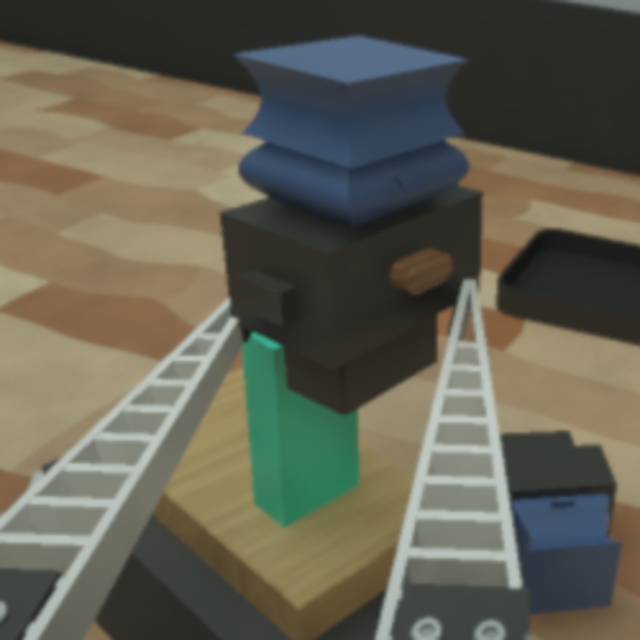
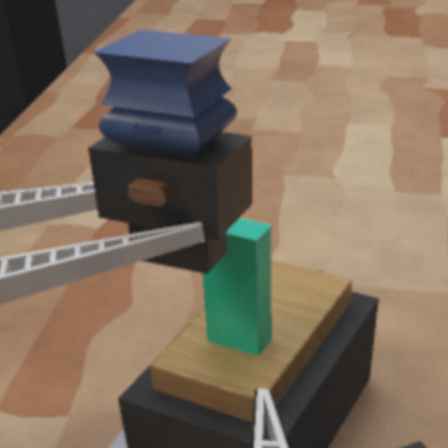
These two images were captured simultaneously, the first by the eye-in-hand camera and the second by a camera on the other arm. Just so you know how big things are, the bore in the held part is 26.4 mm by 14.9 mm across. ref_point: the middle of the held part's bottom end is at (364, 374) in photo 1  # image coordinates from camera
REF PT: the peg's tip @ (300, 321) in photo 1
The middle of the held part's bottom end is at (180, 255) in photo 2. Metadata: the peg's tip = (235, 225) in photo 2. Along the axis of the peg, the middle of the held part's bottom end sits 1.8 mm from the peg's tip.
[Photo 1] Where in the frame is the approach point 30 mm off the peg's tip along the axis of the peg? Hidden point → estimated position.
(295, 206)
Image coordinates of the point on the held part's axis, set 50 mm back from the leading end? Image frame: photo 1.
(357, 152)
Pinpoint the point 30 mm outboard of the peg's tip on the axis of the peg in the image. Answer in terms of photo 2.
(232, 147)
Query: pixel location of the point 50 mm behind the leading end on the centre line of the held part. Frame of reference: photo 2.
(168, 108)
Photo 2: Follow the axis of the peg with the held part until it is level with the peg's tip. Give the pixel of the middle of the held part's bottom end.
(180, 259)
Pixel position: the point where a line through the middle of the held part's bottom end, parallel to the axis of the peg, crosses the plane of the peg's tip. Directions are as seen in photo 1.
(364, 381)
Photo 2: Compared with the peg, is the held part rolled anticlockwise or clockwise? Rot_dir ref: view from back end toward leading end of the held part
anticlockwise
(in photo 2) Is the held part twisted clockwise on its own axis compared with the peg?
no
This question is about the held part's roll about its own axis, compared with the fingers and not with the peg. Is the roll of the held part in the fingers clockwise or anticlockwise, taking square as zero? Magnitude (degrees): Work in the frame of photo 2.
clockwise, 32 deg
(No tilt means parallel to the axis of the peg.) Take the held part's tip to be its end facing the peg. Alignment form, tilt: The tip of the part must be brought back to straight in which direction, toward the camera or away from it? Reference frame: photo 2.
The tip must be brought back 2° away from the camera.
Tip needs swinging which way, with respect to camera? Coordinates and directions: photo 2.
Away from the camera.
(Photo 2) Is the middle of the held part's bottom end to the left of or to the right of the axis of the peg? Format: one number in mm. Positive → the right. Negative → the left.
-20.6
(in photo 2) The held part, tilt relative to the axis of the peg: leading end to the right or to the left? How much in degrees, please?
left, 1 deg
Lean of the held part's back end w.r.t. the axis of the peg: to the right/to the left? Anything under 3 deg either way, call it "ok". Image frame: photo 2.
ok
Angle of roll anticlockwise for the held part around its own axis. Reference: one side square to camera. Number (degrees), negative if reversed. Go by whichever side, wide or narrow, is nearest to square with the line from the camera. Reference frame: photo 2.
-28
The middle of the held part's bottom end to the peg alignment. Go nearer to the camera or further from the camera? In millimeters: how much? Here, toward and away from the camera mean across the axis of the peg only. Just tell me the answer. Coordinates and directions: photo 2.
further, 23.0 mm
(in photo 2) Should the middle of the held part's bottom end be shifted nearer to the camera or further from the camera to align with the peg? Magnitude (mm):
further, 23.0 mm
